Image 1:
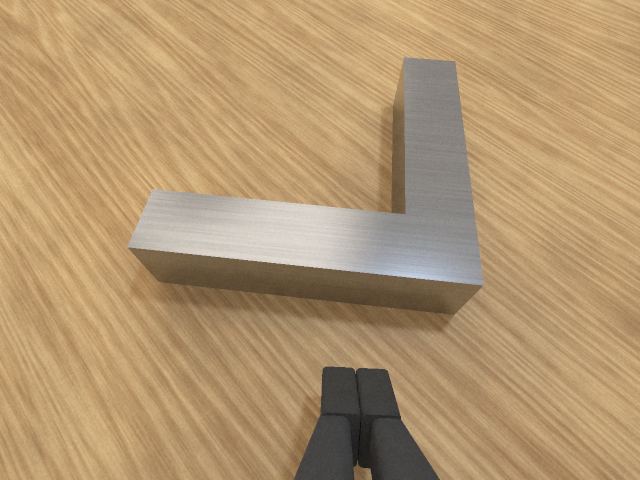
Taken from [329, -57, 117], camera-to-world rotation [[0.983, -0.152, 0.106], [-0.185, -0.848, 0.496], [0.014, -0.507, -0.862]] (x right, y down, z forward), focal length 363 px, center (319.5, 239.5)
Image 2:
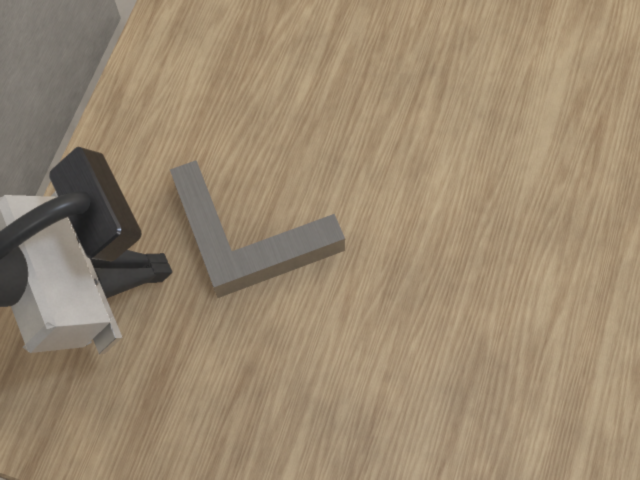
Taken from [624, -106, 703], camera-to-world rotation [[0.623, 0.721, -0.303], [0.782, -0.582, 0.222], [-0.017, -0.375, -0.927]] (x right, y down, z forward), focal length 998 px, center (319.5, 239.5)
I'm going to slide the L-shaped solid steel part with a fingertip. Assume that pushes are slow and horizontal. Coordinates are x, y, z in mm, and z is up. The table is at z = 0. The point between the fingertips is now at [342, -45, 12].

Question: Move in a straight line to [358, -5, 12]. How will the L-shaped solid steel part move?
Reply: It slides along with almost no turn.

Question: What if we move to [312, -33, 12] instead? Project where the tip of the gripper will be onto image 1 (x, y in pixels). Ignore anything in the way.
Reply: [236, 366]

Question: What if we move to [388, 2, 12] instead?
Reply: [451, 223]

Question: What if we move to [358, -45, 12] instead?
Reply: [411, 379]

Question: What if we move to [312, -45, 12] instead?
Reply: [242, 414]
